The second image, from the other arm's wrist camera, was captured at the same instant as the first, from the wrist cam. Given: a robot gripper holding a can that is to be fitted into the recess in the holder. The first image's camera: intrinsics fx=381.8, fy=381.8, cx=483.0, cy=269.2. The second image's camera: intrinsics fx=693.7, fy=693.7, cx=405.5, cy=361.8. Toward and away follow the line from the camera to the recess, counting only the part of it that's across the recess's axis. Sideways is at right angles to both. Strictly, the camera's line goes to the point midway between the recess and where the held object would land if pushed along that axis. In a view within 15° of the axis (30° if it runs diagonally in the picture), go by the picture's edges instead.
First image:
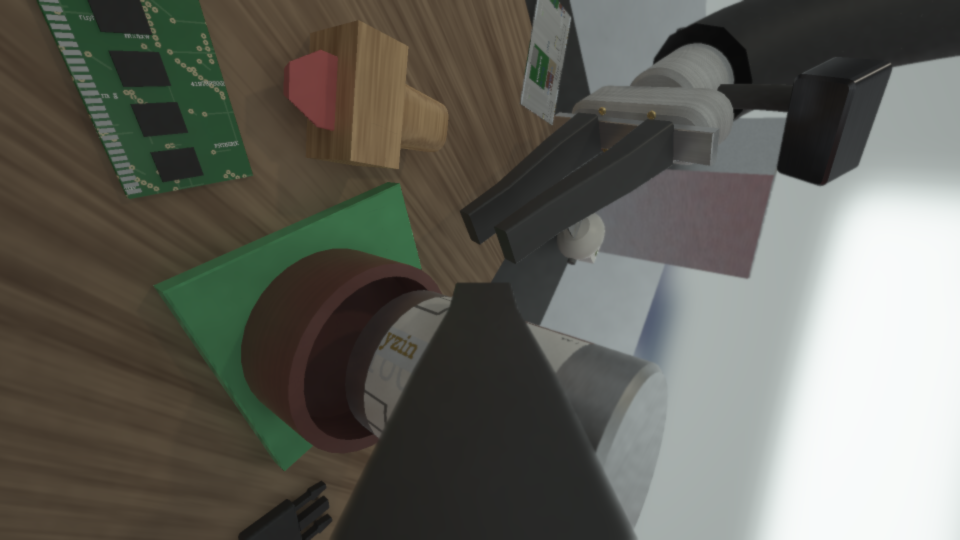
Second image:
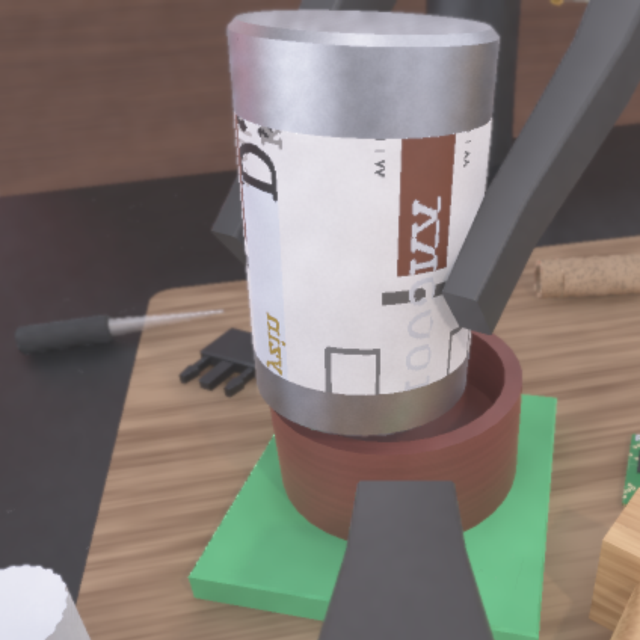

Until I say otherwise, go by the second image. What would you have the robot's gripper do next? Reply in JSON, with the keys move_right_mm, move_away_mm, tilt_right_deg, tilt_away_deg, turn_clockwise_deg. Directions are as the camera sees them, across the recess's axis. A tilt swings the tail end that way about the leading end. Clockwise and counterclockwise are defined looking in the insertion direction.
{"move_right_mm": 10.2, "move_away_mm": 6.7, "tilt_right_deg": -4, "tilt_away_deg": -2, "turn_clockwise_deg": 0}
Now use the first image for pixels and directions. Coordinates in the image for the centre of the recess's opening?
(383, 357)
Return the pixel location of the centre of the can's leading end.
(408, 359)
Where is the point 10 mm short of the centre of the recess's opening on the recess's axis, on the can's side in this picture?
(400, 365)
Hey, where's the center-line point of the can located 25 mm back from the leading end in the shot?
(448, 379)
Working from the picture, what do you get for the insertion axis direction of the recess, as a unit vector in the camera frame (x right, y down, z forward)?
[-0.80, -0.20, 0.56]
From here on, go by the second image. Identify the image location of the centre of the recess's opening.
(394, 371)
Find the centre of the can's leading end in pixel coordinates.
(362, 378)
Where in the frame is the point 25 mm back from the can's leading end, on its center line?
(362, 304)
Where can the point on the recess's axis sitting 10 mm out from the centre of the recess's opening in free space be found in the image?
(393, 344)
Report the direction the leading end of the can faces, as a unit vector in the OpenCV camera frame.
[-0.04, 0.86, 0.51]
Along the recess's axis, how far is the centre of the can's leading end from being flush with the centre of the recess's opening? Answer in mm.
3 mm
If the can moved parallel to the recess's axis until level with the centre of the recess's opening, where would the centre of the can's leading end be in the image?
(362, 385)
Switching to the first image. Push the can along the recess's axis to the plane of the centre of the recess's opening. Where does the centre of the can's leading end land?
(404, 357)
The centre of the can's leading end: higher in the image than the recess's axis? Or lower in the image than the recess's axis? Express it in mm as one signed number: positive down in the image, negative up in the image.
-4
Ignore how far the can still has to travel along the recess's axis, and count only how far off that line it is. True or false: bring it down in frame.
True
